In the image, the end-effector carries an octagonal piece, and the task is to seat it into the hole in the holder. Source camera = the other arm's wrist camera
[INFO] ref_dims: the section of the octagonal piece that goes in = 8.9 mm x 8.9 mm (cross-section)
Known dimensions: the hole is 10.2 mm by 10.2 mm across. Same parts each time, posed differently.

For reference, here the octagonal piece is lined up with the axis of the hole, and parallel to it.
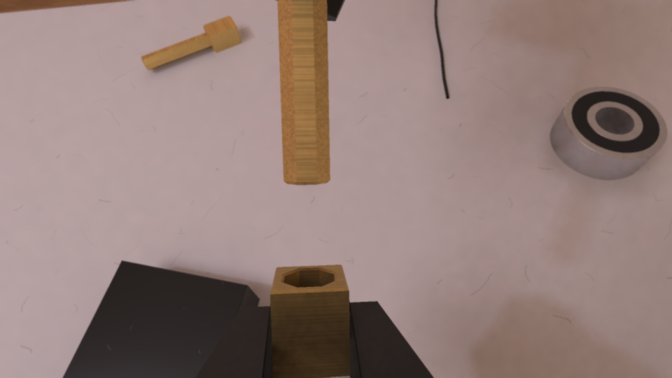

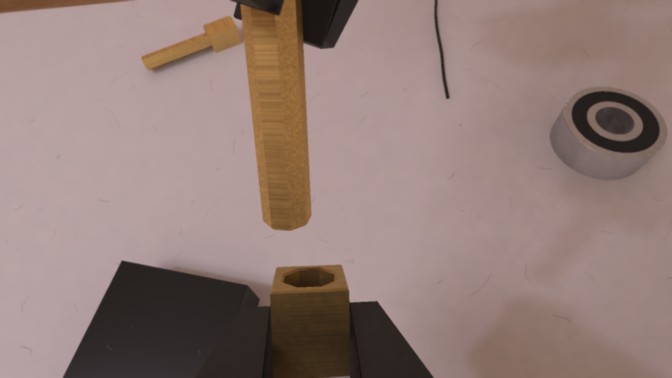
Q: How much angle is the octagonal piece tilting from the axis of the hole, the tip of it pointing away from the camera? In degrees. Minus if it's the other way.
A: 16
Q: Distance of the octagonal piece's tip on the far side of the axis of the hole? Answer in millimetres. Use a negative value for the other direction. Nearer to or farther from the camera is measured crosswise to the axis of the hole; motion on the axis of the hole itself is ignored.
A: 0.5
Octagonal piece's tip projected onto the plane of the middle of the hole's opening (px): [289, 276]

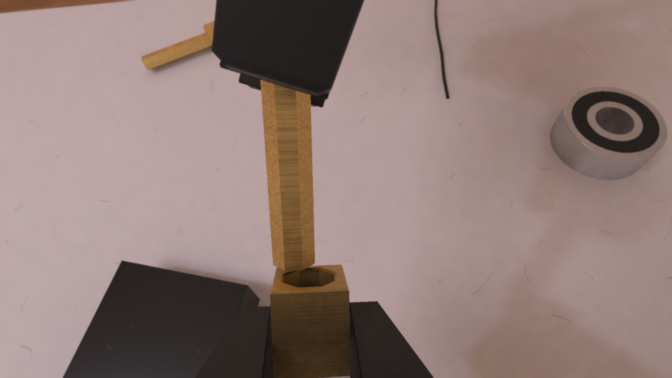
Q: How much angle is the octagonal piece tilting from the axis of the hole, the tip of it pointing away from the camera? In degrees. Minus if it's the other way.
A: 12
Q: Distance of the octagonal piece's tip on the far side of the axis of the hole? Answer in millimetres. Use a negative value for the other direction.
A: 6.4
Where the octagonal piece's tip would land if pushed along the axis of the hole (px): [294, 267]

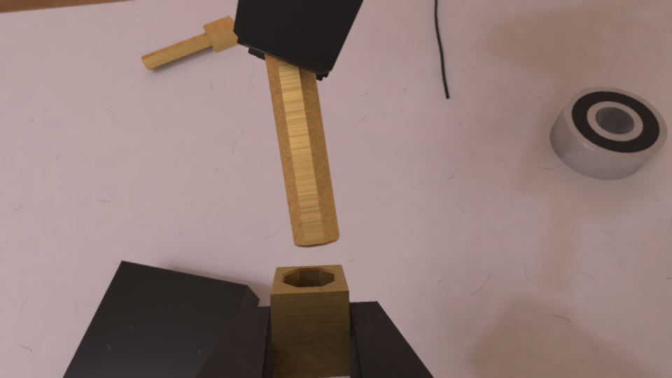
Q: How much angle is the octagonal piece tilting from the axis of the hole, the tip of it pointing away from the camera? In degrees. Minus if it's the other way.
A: -5
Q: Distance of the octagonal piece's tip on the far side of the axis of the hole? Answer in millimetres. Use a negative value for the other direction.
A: 0.1
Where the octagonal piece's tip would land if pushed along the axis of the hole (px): [318, 276]

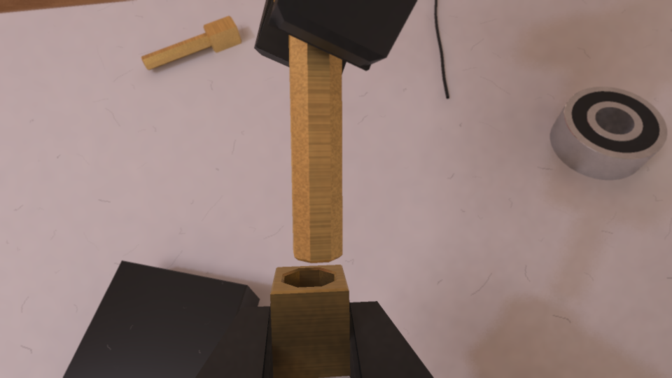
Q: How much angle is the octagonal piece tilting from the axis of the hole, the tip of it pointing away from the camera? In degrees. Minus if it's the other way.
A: 0
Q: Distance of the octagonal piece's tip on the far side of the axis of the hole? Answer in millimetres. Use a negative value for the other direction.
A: -4.9
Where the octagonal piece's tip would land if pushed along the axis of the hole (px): [318, 285]

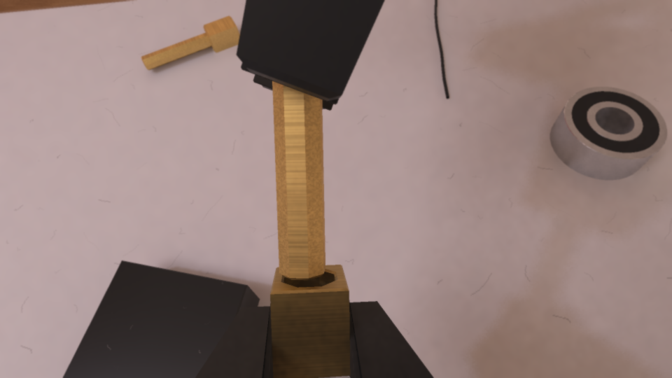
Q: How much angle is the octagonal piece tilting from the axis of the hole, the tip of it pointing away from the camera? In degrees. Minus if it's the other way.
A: 0
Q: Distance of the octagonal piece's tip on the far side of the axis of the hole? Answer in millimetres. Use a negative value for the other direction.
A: 0.7
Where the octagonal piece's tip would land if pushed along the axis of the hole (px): [303, 275]

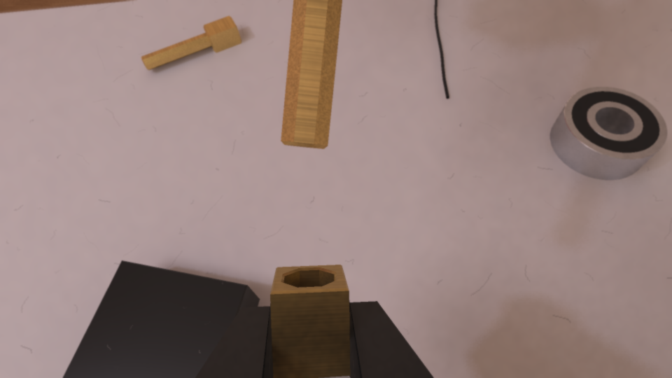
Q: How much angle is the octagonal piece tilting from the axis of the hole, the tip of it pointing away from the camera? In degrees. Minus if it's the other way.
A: -3
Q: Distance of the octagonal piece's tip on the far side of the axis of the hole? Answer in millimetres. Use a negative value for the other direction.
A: 0.0
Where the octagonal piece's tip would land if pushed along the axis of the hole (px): [307, 276]

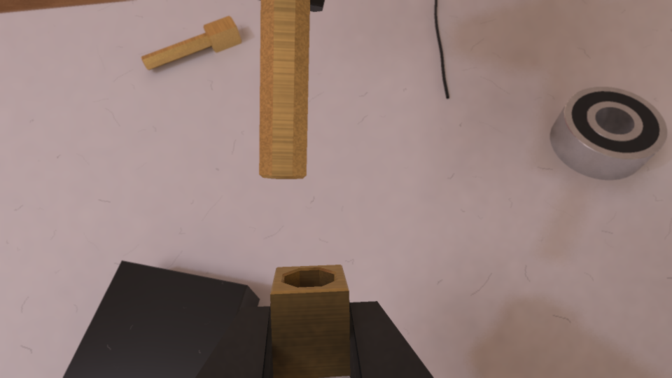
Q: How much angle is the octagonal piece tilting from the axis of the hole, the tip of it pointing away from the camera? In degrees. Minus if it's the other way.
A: -2
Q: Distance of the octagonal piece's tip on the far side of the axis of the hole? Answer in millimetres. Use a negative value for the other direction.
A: -0.1
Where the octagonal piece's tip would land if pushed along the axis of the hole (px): [286, 278]
